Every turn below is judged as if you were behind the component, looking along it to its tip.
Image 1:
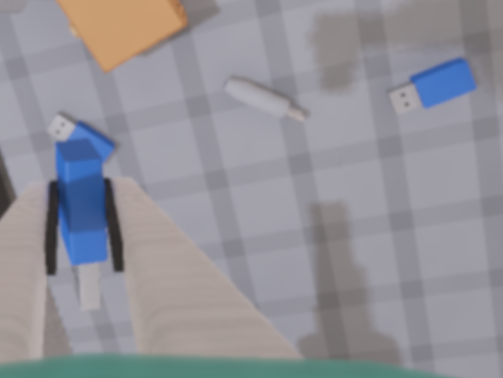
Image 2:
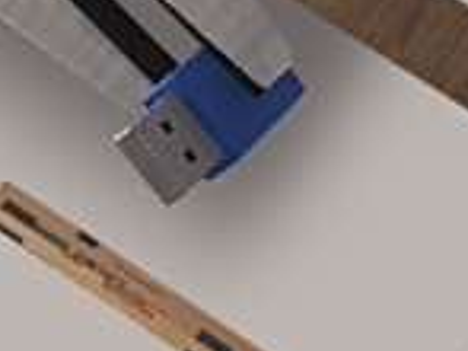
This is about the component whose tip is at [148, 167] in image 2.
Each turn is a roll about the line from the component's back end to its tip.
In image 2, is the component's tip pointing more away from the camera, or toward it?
Toward
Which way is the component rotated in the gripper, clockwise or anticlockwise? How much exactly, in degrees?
Anticlockwise, 9°
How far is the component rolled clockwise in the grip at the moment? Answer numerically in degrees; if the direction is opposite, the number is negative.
-9
